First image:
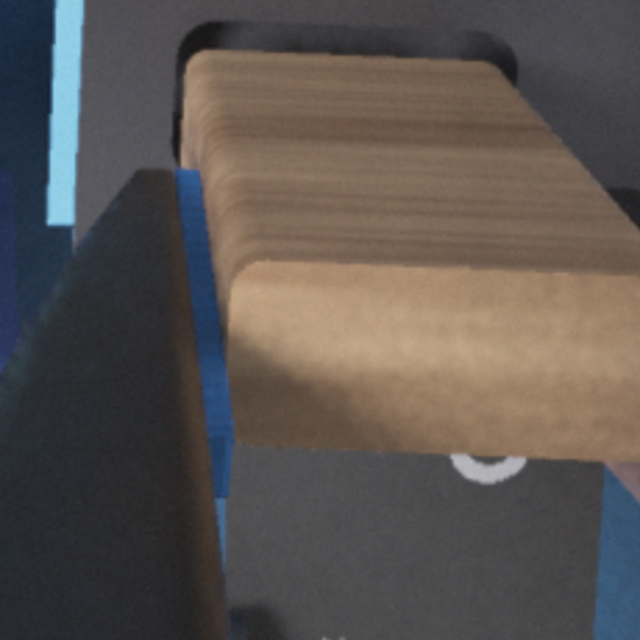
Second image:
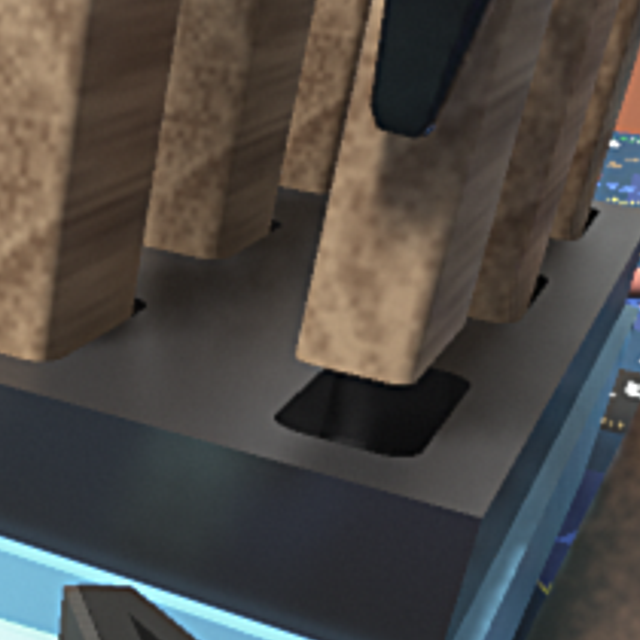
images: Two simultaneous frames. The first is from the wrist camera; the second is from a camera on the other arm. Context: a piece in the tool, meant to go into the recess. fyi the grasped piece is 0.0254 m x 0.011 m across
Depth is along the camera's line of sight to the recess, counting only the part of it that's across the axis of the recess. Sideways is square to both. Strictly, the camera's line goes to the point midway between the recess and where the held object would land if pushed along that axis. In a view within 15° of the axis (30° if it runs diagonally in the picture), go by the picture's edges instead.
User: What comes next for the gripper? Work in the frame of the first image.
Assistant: It's lined up and straight, so guide it straight in.
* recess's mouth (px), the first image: (343, 107)
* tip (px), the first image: (340, 122)
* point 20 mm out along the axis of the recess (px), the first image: (378, 179)
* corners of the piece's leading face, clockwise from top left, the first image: (187, 48), (505, 62), (491, 193), (179, 180)
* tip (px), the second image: (384, 338)
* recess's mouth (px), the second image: (376, 399)
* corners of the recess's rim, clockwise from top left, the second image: (264, 423), (346, 347), (477, 378), (414, 463)
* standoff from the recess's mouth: 6.6 mm
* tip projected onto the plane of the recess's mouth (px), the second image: (368, 401)
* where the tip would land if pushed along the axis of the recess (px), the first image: (330, 100)

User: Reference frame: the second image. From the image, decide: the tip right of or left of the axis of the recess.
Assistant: left

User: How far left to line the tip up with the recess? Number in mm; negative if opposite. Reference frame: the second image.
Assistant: -0.8
